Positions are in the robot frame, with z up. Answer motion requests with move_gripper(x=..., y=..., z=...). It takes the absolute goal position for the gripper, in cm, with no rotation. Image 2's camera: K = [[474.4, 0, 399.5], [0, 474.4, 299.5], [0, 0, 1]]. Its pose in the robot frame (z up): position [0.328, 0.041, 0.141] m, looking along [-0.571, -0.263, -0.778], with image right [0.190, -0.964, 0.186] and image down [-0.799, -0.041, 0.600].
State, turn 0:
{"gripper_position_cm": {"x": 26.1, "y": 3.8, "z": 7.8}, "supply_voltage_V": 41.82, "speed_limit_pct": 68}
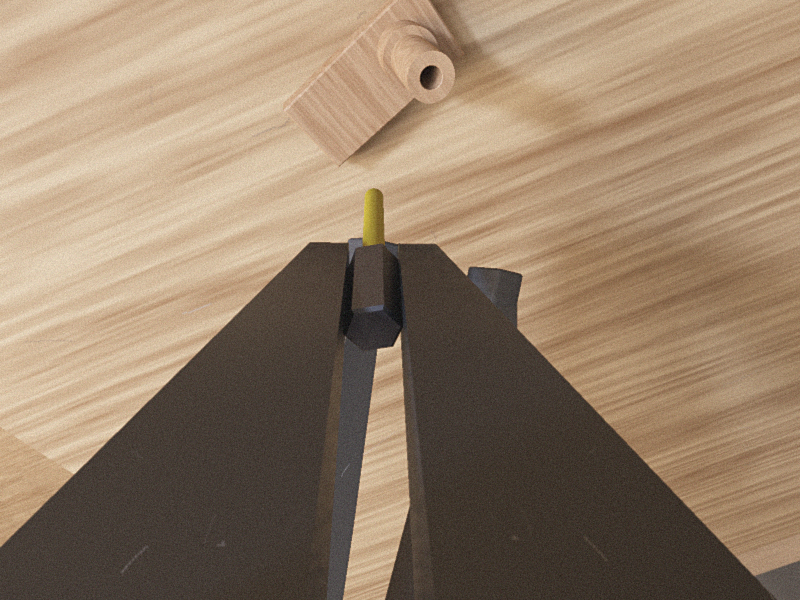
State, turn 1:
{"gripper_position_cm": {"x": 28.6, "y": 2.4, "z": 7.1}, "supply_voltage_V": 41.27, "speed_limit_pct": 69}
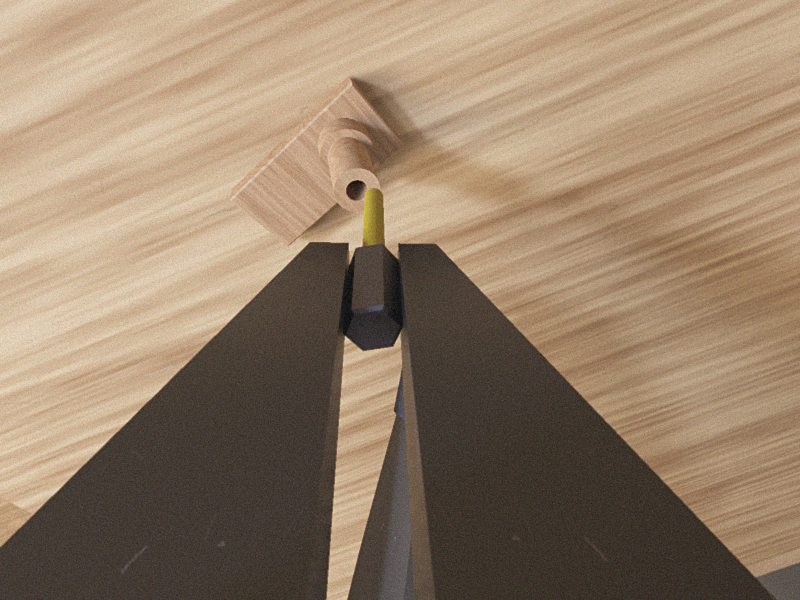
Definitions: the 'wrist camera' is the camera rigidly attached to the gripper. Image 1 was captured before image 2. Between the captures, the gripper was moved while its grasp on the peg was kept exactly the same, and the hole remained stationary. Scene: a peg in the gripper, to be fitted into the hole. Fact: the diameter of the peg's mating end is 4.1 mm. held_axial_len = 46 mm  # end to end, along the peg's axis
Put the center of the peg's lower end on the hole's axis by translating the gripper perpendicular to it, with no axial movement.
move_gripper(x=28.4, y=2.7, z=7.1)

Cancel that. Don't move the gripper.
move_gripper(x=28.6, y=2.4, z=7.1)

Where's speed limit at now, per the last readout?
69%
